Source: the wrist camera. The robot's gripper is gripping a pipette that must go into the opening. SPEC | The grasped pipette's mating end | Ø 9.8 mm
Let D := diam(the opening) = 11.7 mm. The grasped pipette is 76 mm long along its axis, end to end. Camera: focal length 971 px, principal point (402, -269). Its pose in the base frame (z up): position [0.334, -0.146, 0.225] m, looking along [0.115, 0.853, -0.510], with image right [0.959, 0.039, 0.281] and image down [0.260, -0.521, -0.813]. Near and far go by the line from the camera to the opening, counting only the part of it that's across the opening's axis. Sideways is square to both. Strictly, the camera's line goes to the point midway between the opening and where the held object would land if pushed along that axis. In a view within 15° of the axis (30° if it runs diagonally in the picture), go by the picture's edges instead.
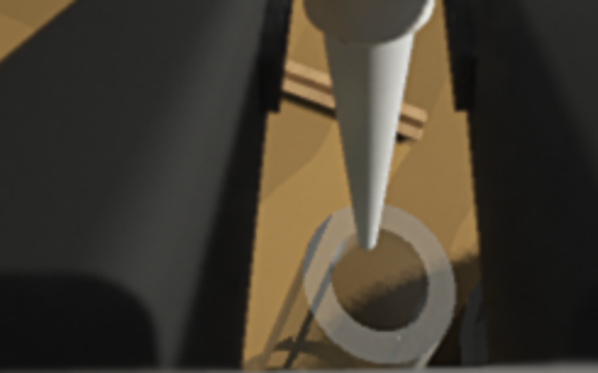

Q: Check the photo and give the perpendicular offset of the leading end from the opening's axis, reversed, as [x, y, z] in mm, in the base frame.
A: [3.2, -0.2, 0.0]
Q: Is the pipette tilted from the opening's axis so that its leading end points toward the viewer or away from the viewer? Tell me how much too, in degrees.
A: 4° toward
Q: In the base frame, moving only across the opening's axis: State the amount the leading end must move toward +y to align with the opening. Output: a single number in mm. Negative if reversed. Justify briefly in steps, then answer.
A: Move to the right ≈ 3.1 mm, along [0.93, -0.37, 0.00]
Move away from the viewer ≈ 1.0 mm, along [0.37, 0.93, 0.00]
y: 3.1 × -0.37 + 1.0 × 0.93 = -0.2 mm
Answer: -0.2
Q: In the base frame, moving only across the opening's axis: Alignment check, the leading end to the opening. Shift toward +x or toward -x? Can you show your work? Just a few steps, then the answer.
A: Move to the right ≈ 3.1 mm, along [0.93, -0.37, 0.00]
Move away from the viewer ≈ 1.0 mm, along [0.37, 0.93, 0.00]
x: 3.1 × 0.93 + 1.0 × 0.37 = 3.3 mm
Answer: +x
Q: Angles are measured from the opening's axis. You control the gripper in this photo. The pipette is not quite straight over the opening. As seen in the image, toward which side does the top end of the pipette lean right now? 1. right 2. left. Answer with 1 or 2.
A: 2
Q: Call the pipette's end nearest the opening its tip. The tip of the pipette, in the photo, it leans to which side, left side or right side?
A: right
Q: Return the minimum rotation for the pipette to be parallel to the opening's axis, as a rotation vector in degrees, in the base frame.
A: [11, 16, 0]
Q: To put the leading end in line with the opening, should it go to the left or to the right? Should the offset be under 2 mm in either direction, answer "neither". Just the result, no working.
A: right
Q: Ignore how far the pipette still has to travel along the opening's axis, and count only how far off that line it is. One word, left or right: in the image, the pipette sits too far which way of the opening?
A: left
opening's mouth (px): (380, 277)
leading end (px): (366, 242)
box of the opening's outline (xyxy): [330, 228, 428, 331]
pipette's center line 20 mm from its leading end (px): (367, 98)
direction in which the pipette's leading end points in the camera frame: [-0.02, 0.93, 0.36]
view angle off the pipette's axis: 41°
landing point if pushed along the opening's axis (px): (353, 270)
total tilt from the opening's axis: 19°
